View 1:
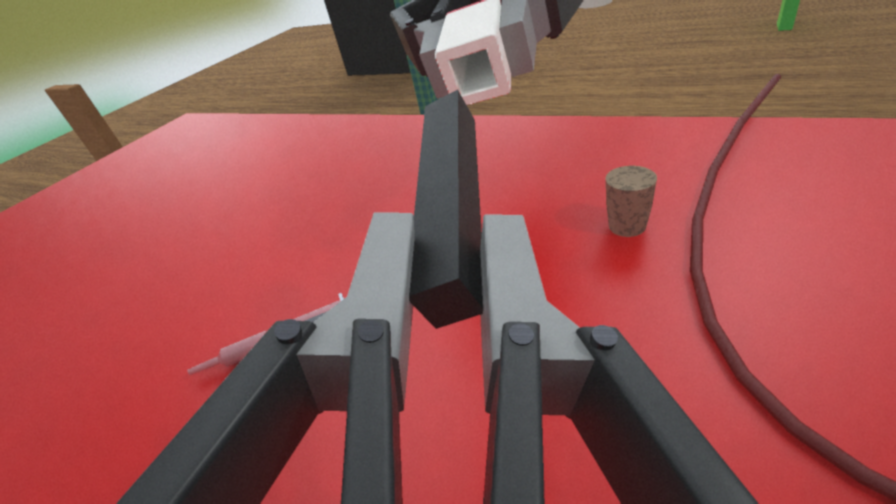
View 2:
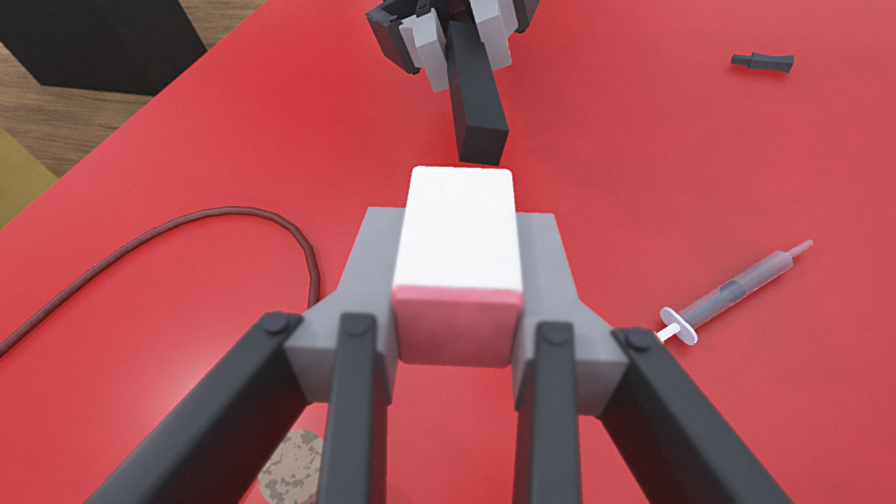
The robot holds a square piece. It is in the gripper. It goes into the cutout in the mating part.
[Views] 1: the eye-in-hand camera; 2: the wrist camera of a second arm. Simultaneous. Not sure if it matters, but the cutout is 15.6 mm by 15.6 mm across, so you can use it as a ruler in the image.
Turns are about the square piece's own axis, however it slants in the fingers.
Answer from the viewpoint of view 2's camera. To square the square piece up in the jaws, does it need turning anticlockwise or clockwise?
Anticlockwise

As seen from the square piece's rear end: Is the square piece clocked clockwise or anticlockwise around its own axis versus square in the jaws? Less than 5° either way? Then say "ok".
Anticlockwise

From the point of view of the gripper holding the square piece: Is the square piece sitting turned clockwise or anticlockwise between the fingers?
Anticlockwise
